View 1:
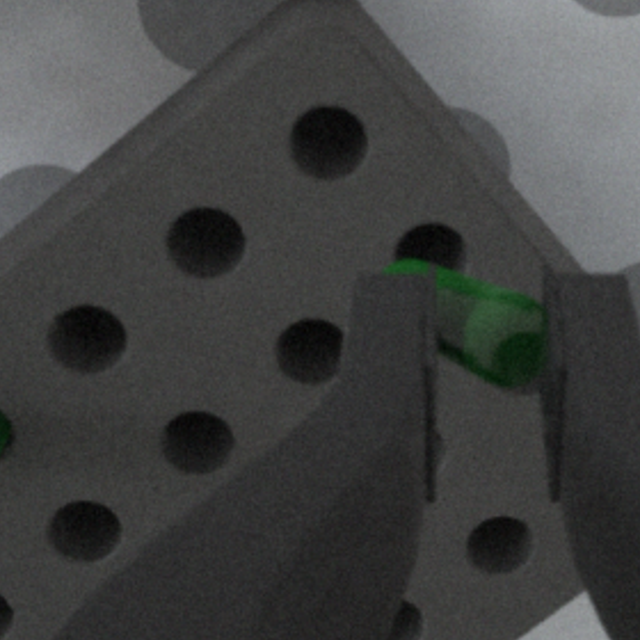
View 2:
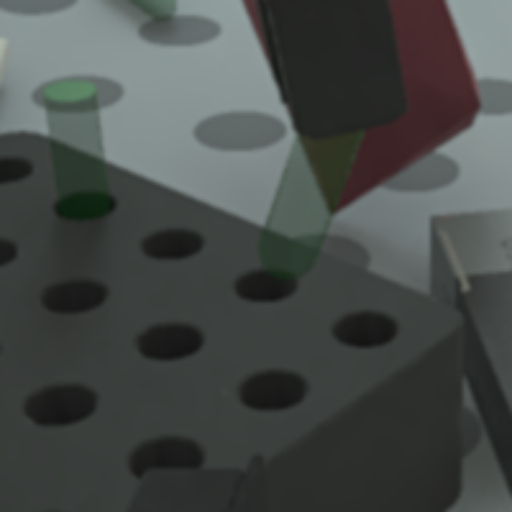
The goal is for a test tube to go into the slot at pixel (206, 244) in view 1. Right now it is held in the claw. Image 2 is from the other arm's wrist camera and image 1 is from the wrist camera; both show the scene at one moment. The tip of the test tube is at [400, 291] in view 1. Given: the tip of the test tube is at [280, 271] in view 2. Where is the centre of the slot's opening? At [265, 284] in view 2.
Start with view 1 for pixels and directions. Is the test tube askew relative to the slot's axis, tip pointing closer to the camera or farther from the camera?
Farther

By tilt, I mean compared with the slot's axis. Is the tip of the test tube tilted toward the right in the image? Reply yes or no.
no

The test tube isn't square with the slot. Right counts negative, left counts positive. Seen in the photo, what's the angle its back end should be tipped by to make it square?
9°
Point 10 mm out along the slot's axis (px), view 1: [198, 272]
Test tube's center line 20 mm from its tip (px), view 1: [444, 310]
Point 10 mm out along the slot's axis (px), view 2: [262, 233]
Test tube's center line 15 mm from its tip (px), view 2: [307, 195]
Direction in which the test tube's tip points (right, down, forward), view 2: [-0.38, 0.71, 0.59]
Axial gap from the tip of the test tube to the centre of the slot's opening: 18 mm
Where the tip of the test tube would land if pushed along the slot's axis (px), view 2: [286, 368]
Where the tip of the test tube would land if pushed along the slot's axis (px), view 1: [393, 240]
